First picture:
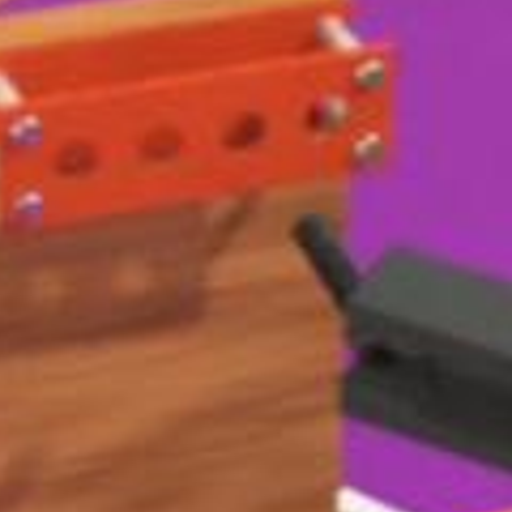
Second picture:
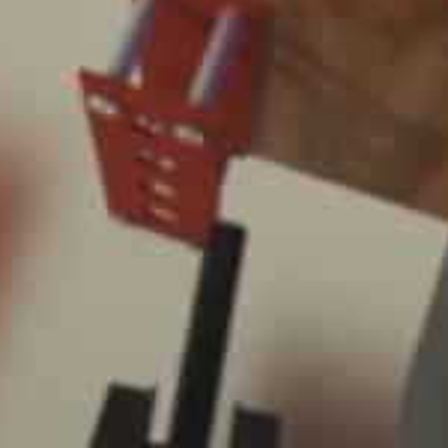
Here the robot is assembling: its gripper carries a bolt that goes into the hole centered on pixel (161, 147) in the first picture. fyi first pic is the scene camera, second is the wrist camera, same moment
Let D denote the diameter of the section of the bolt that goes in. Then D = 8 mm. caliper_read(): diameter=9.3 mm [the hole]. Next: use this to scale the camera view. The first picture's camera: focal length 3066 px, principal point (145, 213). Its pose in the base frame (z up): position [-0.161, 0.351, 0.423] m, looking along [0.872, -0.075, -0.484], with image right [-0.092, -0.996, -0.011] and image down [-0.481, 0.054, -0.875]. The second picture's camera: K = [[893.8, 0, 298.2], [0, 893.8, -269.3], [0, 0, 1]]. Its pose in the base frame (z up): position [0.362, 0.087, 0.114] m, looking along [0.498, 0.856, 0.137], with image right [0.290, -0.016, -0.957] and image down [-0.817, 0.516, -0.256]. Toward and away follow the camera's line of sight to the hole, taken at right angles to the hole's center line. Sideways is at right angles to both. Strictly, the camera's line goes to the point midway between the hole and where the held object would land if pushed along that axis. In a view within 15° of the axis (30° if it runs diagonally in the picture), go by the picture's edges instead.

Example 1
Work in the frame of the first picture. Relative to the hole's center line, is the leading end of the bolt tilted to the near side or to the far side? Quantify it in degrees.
6.9° to the near side
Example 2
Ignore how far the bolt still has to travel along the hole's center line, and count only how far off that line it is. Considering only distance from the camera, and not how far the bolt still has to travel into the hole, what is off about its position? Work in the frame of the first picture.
It is too far from the camera
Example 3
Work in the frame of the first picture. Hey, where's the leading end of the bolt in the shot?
(309, 226)
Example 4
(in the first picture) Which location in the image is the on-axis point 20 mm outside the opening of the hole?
(195, 193)
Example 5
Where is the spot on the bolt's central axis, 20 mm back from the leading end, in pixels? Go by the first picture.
(347, 285)
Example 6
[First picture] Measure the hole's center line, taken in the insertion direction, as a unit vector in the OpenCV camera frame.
[-0.32, -0.46, 0.83]
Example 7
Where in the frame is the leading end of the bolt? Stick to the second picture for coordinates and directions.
(228, 227)
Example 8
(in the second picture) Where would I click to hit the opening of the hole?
(158, 192)
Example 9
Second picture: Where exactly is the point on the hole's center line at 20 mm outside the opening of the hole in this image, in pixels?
(119, 295)
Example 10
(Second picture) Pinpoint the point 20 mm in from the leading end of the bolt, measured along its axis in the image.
(204, 357)
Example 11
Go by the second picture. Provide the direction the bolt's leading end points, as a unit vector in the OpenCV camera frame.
[0.14, -0.70, 0.70]
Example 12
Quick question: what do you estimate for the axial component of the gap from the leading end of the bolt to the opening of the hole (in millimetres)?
9.2
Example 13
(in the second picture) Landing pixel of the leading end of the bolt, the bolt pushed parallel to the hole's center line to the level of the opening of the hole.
(244, 175)
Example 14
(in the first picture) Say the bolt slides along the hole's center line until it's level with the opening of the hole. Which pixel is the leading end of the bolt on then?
(292, 205)
